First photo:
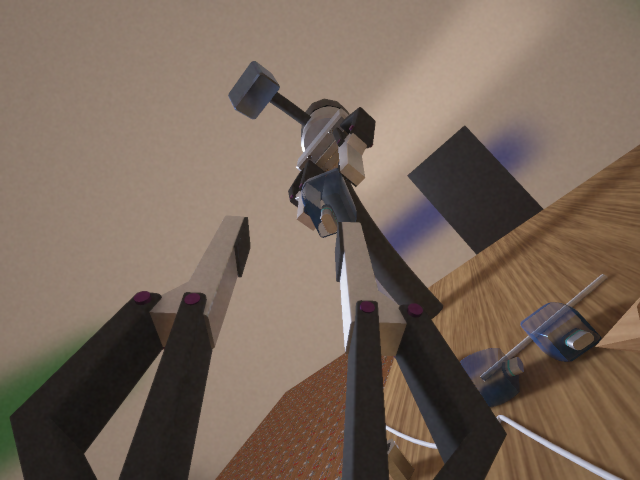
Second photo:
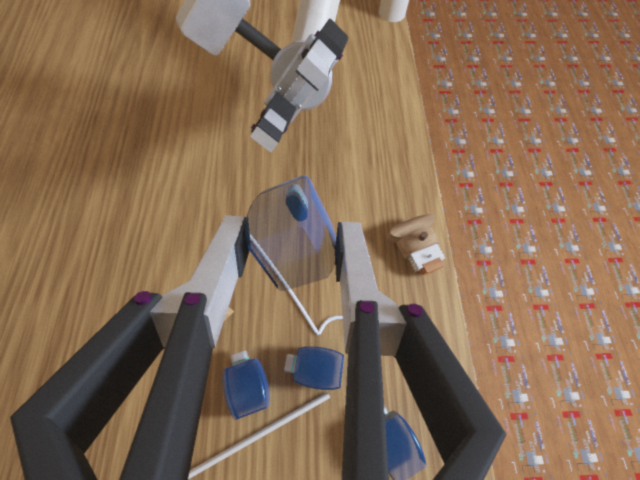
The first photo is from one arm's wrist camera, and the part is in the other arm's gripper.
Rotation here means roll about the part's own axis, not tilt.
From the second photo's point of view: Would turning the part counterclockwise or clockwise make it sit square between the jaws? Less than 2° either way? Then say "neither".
clockwise
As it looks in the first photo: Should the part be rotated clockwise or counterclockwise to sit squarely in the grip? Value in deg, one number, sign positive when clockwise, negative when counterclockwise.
-26
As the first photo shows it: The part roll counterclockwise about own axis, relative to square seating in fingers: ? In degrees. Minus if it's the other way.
-26
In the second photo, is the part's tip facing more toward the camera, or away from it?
away
